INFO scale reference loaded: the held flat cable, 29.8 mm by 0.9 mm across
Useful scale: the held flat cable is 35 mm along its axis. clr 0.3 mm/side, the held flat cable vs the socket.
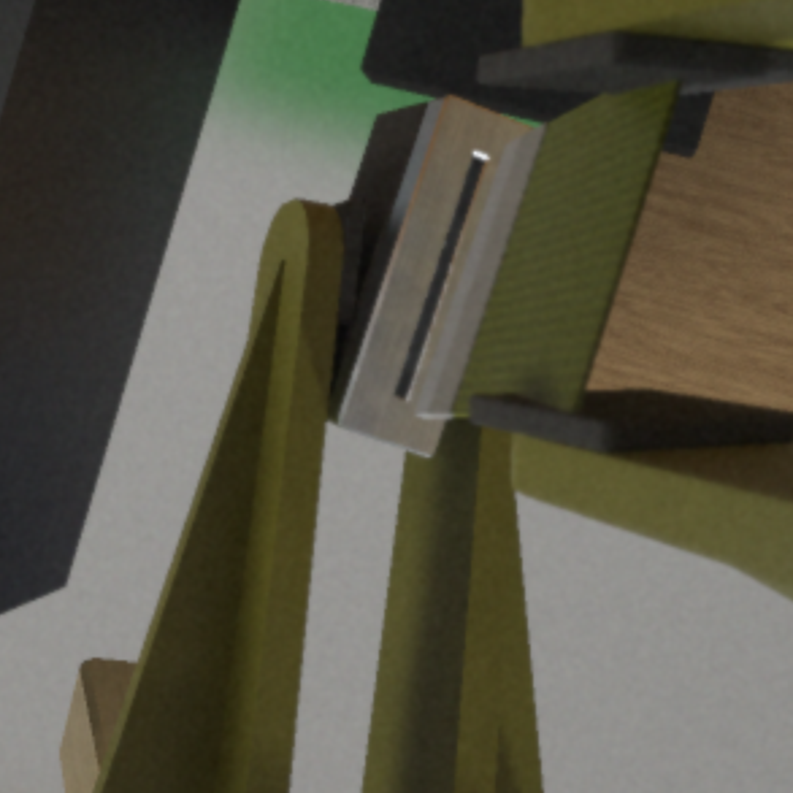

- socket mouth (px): (441, 276)
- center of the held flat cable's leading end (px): (464, 278)
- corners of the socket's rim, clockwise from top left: (475, 154), (486, 158), (407, 399), (395, 395)
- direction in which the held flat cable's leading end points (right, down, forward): [-0.10, 0.14, 0.99]
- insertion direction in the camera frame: [-0.18, 0.00, 0.98]
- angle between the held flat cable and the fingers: 18 deg
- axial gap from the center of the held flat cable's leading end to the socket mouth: 21.5 mm
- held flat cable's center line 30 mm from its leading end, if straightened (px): (632, 289)
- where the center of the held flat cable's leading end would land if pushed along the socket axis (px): (384, 273)
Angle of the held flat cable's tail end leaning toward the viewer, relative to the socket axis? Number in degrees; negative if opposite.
5
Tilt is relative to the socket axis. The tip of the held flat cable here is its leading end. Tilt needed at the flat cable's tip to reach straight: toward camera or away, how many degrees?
Toward, 5°
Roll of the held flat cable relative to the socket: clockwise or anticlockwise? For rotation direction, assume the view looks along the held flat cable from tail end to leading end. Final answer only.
clockwise
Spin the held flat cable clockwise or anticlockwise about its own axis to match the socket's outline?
anticlockwise
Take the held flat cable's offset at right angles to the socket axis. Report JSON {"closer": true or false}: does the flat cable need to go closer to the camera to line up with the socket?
{"closer": false}
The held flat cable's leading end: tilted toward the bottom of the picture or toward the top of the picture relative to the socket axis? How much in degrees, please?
down, 8 deg
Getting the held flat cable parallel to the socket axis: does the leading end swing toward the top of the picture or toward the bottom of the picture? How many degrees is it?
up, 8 deg
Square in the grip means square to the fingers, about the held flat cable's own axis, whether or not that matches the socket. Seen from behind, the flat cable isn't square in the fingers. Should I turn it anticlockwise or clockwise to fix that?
anticlockwise
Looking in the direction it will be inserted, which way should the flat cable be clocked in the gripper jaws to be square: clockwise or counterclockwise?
Counterclockwise
